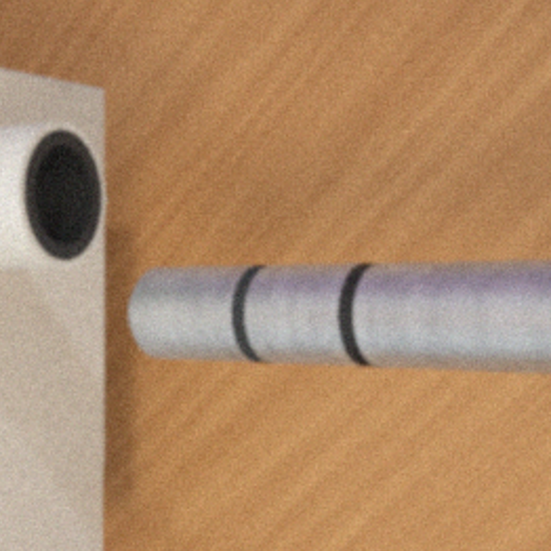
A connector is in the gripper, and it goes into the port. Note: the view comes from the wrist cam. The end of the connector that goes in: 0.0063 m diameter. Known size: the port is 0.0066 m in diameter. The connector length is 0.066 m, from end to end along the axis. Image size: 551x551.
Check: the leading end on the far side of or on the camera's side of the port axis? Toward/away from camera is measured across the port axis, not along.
far side
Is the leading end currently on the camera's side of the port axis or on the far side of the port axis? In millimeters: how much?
7.8 mm to the far side
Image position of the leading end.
(148, 312)
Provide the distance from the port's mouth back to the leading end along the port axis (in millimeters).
1.3
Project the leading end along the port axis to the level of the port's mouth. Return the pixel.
(132, 312)
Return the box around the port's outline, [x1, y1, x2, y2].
[34, 145, 92, 244]
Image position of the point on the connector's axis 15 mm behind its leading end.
(343, 314)
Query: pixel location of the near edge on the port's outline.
(33, 194)
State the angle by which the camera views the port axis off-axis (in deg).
54
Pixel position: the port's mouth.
(63, 195)
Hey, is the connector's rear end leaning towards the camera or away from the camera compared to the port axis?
towards
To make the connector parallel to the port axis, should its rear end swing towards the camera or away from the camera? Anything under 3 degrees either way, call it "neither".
away
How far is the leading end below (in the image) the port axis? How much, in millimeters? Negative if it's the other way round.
8.1
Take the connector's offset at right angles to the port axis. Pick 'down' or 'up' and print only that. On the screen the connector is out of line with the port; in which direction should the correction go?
up
